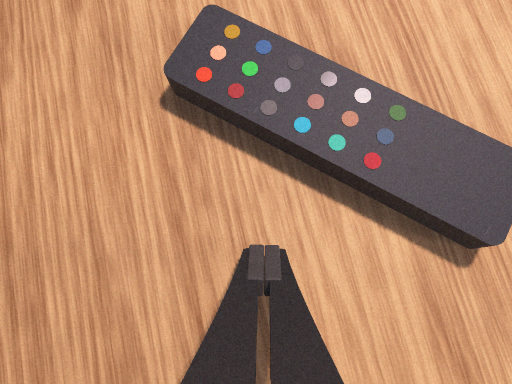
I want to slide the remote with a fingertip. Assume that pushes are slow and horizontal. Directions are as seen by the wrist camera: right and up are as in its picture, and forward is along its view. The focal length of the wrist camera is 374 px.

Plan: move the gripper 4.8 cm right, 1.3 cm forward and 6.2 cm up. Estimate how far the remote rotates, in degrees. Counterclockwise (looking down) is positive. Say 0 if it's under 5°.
27
